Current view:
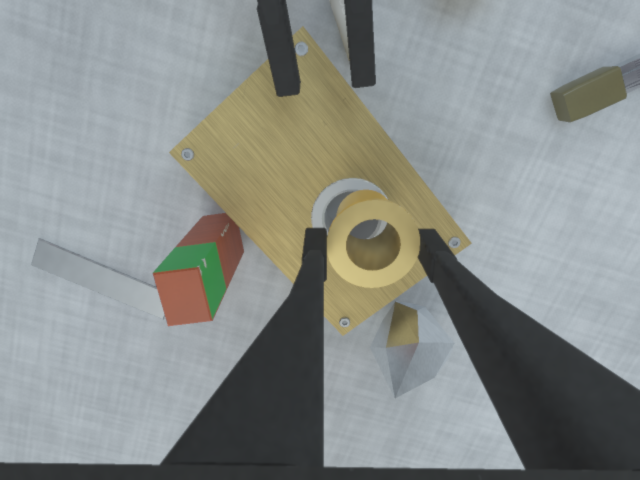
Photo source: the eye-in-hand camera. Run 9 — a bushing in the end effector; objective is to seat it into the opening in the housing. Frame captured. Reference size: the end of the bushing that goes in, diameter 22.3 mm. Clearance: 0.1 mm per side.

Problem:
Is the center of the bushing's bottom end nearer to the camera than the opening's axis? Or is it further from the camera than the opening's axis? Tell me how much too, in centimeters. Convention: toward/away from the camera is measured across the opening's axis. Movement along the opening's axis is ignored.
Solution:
nearer, 0.23 cm
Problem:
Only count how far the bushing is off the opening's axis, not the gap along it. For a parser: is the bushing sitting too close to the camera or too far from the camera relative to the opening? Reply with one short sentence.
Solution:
It is too close to the camera.
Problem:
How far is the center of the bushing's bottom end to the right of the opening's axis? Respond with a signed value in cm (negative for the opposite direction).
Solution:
0.52
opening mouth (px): [351, 218]
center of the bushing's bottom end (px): [365, 217]
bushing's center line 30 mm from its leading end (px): [372, 244]
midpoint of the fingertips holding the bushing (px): [370, 239]
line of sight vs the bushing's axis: 18 deg
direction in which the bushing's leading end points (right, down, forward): [0.01, -0.34, 0.94]
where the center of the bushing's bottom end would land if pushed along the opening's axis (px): [362, 210]
